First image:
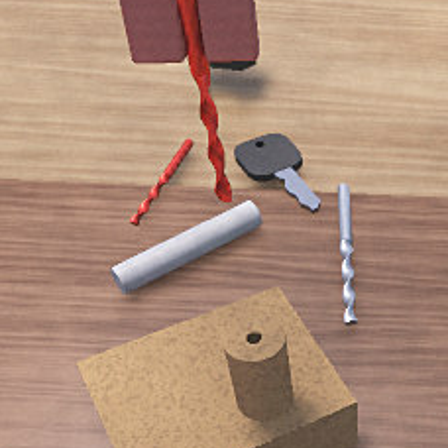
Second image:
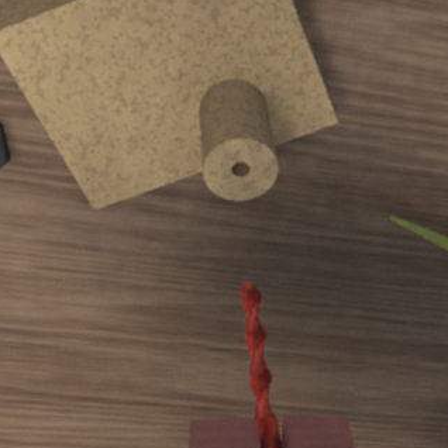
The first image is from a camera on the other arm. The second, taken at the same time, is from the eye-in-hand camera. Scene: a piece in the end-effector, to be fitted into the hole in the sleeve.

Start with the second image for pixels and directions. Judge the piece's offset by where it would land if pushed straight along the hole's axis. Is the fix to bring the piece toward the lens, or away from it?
Away from the lens, 4 mm.
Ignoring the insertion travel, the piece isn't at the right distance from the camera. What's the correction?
Move it farther from the camera.
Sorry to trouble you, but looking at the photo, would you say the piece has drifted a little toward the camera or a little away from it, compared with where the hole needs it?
toward
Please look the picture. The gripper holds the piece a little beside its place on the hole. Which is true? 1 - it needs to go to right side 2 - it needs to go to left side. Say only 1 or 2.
1
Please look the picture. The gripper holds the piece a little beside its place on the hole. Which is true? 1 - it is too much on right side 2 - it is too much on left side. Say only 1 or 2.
2
